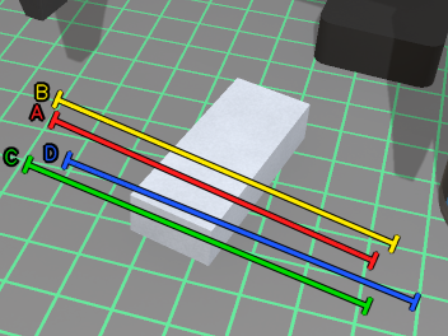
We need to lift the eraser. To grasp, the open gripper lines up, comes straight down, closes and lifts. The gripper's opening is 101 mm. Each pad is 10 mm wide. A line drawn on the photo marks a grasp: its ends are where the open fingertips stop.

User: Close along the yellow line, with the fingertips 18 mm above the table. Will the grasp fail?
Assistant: Yes.
